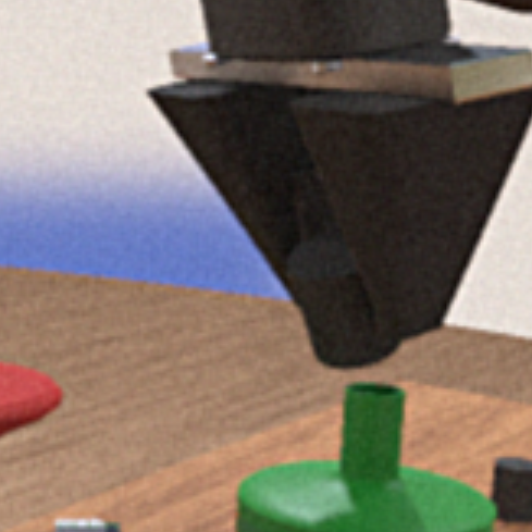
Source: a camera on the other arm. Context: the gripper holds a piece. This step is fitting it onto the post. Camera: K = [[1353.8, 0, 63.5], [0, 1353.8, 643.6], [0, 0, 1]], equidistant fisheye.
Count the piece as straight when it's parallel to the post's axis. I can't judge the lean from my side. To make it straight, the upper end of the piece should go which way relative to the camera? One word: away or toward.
away
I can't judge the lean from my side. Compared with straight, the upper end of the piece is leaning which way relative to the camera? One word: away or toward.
toward
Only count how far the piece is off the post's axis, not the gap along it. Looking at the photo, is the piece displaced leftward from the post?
Yes
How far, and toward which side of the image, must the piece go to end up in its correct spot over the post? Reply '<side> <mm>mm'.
right 3.7mm
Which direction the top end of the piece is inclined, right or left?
It is inclined to the left.
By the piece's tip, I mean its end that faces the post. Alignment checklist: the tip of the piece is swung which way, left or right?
right
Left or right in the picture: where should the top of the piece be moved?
Right
